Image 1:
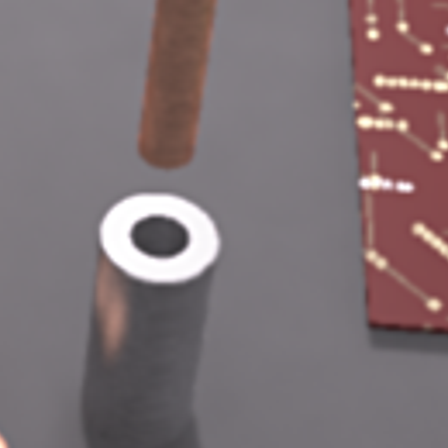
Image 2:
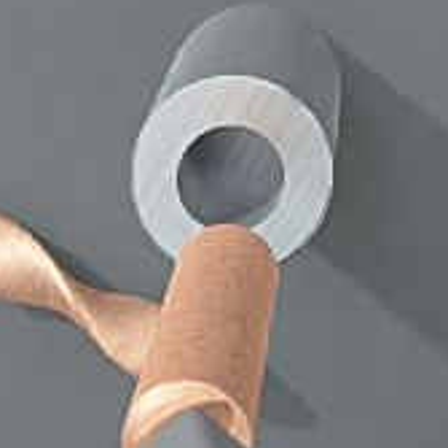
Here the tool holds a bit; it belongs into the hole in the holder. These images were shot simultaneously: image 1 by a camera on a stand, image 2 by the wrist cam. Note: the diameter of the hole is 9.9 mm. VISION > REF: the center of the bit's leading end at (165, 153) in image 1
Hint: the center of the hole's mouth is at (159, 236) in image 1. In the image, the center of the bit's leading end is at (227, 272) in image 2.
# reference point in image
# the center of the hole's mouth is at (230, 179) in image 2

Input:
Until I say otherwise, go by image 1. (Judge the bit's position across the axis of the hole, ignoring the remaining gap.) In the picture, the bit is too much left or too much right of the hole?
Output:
Too much left

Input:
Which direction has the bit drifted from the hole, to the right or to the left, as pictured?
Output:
It has drifted to the left.

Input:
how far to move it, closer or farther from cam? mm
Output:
farther, 2.9 mm

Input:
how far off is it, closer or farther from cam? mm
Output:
closer, 2.9 mm

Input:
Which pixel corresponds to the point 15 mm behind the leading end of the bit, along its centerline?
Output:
(175, 79)

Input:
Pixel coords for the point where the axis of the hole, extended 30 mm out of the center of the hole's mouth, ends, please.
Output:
(179, 94)

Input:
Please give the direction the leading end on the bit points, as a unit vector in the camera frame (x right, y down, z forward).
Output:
[-0.12, 0.79, 0.60]

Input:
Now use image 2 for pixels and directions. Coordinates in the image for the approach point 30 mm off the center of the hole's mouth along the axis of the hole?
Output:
(205, 269)

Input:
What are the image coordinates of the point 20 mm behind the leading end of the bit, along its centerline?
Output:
(209, 345)

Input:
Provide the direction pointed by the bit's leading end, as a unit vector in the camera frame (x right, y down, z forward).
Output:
[0.19, -0.43, 0.88]

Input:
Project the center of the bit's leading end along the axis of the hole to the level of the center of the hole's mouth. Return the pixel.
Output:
(241, 210)

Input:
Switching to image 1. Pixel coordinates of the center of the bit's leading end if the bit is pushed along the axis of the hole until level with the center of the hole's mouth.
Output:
(152, 249)

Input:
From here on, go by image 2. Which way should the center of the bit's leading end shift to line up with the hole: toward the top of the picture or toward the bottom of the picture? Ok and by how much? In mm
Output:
Up, 2.8 mm
